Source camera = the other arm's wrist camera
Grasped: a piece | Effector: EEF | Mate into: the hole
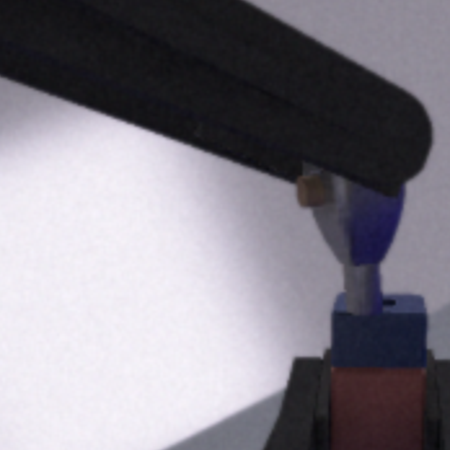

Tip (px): x=365, y=311
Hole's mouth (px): x=379, y=302
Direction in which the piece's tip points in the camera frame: [0.07, 0.97, 0.24]

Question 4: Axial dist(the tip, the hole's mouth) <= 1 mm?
Yes
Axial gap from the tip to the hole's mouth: 0.3 mm
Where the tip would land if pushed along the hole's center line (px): x=364, y=314

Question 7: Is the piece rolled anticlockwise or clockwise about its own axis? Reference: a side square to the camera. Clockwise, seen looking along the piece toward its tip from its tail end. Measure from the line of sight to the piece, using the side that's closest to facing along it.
Anticlockwise

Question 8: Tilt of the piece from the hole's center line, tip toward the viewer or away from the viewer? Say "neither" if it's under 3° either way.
neither

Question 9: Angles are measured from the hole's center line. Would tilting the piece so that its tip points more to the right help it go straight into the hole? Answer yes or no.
no

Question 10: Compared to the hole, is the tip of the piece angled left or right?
Right.

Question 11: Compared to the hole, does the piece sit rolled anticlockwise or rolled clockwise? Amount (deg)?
25° anticlockwise

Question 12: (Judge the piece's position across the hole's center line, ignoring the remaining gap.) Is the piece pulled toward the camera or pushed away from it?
pulled

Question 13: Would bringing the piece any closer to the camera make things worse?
Yes
